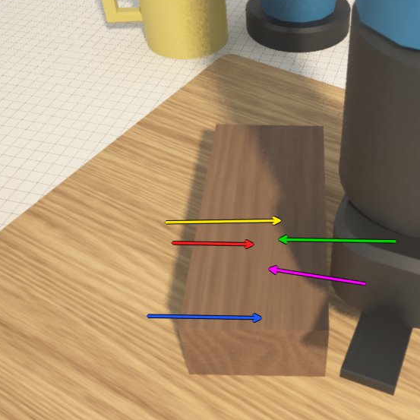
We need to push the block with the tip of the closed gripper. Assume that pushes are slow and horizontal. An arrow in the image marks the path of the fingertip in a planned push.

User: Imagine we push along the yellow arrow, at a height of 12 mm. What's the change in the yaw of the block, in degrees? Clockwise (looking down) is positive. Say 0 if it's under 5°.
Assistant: 25

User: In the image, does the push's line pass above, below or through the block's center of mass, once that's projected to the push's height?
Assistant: Above it

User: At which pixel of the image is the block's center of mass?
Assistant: (264, 235)

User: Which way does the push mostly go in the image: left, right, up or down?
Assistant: right

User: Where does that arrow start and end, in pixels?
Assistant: From (166, 222) to (279, 220)
